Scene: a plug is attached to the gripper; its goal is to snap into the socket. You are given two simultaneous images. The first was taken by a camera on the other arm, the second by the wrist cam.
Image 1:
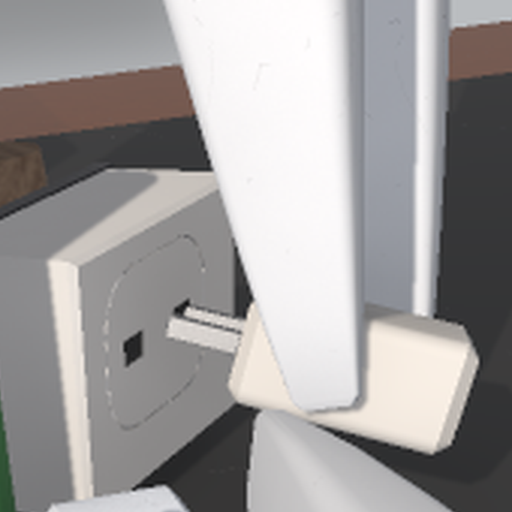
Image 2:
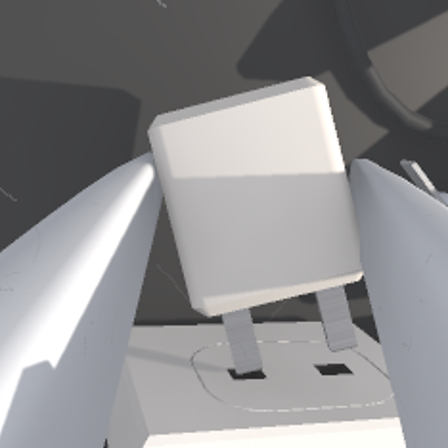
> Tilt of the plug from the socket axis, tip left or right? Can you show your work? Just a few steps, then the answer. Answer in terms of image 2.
Tip at (296, 359)
50 mm back along its center line: (244, 148)
If it were straight, that would be at (318, 142)
The difference has a component of 74.5 px left
At about 4.52 px/mm, that's 74.5 / 4.52 = 16.5 mm
Its back end leans asin(16.5 / 50) = 19° that way, so its tip points right
Final answer: Right
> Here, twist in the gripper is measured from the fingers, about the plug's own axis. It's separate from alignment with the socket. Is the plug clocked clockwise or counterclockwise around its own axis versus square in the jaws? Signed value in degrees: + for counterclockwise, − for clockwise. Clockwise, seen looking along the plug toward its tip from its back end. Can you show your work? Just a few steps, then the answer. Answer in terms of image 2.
Across its tip, its midline runs from (236, 373) to (356, 345)
Square in the fingers, that would run from (236, 373) to (356, 345)
So it's rolled about 0°
Final answer: 0
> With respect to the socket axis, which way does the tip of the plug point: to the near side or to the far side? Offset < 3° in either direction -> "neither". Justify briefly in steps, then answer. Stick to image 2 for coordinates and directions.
If it were straight, the plug would be seen about 67° from end-on
It's seen about 75° from end-on
Its back end leans 75 - 67 = 8° to the far side, so its tip points to the near side
Final answer: Near side
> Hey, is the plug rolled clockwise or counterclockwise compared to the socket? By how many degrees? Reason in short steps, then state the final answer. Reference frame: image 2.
Across its tip, its midline runs from (236, 373) to (356, 345)
Matched to the socket, that would run from (239, 377) to (351, 341)
So it's rolled about 16° clockwise
Final answer: Clockwise, 16°
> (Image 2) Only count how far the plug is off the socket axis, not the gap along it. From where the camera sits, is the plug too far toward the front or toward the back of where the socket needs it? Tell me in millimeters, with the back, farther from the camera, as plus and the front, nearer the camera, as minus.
-3.2 mm
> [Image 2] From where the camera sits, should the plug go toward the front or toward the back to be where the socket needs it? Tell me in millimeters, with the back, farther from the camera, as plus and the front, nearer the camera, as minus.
+3.2 mm
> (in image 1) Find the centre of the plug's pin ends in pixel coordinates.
(177, 318)
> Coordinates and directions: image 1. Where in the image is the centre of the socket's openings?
(158, 332)
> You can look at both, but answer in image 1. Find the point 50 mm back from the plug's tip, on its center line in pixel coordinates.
(408, 377)
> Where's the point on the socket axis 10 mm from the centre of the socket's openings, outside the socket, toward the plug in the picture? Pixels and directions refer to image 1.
(199, 336)
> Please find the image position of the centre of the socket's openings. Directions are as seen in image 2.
(290, 371)
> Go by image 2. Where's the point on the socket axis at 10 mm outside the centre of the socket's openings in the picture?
(294, 331)
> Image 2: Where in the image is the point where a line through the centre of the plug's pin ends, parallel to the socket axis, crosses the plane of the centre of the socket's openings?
(294, 377)
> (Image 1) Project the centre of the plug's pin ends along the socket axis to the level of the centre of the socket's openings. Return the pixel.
(158, 316)
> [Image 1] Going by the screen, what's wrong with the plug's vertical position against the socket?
It's high
